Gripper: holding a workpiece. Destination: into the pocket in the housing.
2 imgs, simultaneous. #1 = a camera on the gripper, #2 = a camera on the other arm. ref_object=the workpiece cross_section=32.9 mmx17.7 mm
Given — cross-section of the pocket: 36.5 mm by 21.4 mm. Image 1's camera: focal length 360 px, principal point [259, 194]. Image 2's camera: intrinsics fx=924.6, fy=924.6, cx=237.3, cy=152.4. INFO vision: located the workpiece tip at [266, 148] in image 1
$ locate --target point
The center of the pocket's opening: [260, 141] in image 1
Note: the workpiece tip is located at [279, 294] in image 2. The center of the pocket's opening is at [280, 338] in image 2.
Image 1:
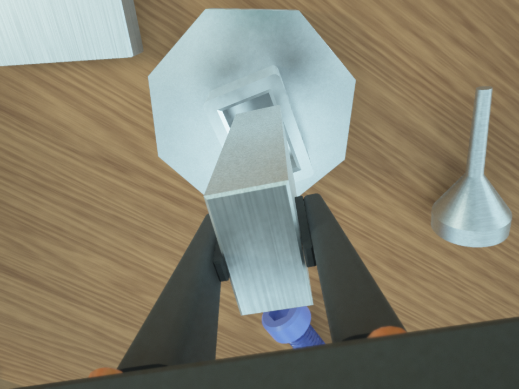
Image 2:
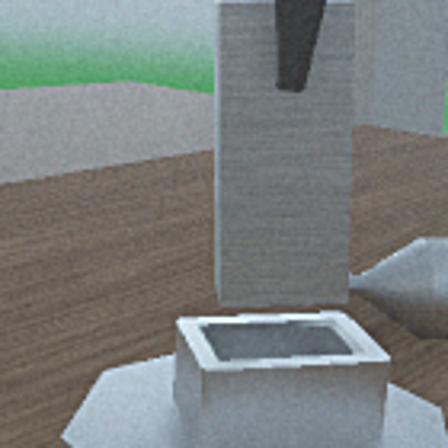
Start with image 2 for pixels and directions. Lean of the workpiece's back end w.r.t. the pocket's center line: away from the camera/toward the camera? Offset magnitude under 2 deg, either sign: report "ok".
ok
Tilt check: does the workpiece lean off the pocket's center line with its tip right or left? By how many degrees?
3.4 deg right
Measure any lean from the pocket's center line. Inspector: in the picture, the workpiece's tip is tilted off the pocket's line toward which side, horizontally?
Right
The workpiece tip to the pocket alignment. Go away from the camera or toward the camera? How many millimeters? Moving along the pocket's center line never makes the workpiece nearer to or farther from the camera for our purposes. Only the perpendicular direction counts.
2.3 mm toward
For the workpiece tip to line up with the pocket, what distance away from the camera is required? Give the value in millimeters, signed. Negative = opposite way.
-2.3
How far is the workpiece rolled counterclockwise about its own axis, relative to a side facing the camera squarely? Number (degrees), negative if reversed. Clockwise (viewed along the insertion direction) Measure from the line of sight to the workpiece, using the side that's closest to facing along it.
8.7
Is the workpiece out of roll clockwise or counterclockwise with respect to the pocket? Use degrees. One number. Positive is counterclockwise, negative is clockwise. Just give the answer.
-9.3
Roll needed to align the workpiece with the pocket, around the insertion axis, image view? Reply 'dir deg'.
ccw 9.3
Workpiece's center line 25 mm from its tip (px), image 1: [265, 170]
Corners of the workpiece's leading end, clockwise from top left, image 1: [237, 114], [278, 106], [292, 179], [255, 186]
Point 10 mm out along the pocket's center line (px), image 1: [260, 149]
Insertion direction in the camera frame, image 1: [0.01, -0.48, 0.88]
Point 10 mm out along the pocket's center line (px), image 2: [282, 302]
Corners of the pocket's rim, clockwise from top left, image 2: [203, 326], [330, 321], [360, 351], [223, 358]
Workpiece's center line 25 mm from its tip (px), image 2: [280, 202]
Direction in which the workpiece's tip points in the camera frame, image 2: [0.00, 0.98, 0.20]
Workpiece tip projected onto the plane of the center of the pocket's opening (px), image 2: [276, 335]
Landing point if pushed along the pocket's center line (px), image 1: [266, 138]
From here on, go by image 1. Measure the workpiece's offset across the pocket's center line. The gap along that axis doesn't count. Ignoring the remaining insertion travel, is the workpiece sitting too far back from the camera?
No.
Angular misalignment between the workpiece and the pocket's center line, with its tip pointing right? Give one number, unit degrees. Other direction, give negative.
1.2
